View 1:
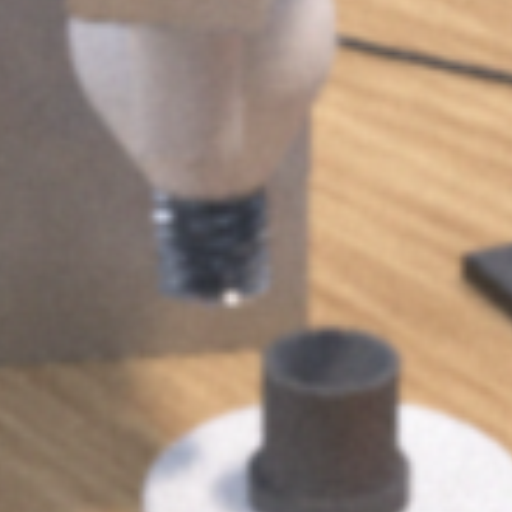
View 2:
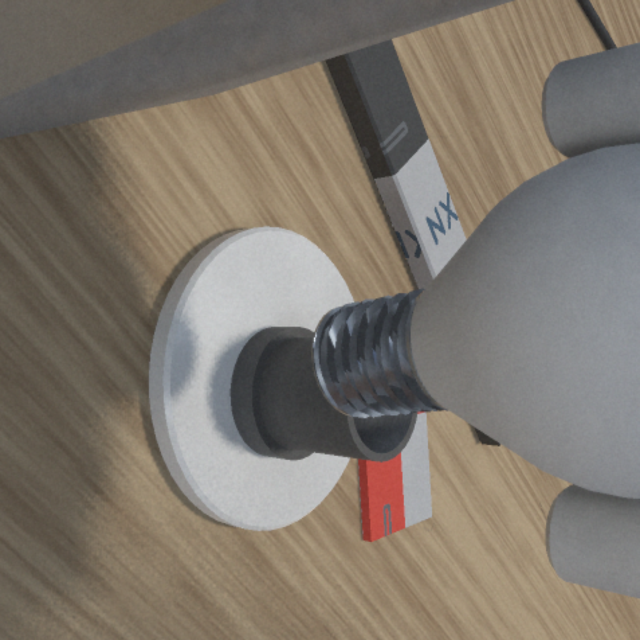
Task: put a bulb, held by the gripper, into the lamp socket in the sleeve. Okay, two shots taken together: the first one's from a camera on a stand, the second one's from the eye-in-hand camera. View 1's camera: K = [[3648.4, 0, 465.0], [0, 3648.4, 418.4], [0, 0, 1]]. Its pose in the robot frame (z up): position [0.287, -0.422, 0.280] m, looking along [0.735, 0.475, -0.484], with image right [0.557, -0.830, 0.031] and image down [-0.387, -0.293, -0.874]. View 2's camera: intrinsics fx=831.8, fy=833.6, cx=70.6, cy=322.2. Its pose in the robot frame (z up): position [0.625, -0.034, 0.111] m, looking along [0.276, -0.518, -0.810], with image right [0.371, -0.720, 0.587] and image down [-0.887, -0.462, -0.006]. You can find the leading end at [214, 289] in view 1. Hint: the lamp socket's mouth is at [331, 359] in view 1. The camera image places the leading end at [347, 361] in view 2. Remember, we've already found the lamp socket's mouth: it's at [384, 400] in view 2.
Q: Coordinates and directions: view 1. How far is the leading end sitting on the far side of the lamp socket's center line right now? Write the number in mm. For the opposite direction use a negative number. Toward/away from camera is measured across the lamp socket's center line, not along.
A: 9.9
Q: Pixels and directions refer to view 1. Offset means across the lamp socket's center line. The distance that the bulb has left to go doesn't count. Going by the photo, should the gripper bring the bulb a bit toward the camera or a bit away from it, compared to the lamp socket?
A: A bit toward the camera, 9.9 mm.
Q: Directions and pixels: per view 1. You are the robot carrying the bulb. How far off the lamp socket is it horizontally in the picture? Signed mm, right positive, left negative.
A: -17.1 mm
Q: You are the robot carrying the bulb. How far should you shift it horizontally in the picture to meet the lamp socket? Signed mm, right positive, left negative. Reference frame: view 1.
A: +17.1 mm
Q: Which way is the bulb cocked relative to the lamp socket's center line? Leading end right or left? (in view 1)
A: Right
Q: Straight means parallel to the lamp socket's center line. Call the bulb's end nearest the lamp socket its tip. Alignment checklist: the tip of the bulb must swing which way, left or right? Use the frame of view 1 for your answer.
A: left
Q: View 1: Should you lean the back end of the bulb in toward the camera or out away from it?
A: toward
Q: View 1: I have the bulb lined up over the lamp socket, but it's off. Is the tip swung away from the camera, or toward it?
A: Toward the camera.
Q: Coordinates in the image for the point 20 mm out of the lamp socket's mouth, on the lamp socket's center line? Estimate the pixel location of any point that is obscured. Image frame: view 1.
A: [333, 236]
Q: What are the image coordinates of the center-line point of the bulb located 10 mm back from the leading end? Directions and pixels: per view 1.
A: [212, 224]
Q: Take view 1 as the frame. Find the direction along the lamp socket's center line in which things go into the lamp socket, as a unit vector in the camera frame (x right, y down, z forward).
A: [-0.03, 0.87, 0.48]
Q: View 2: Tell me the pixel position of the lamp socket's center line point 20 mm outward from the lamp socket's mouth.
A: [504, 409]
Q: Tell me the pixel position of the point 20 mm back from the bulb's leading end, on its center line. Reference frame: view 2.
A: [473, 343]
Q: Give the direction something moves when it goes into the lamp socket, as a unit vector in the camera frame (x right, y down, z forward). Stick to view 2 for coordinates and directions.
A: [-0.59, 0.01, 0.81]
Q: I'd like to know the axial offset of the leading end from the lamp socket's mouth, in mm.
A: 6.2
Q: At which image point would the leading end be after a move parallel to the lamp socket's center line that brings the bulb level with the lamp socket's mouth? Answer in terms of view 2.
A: [313, 360]
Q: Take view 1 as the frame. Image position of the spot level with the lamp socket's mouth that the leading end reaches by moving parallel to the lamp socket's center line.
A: [214, 326]
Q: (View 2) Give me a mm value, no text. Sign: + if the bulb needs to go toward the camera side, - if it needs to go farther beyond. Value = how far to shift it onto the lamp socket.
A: -19.0
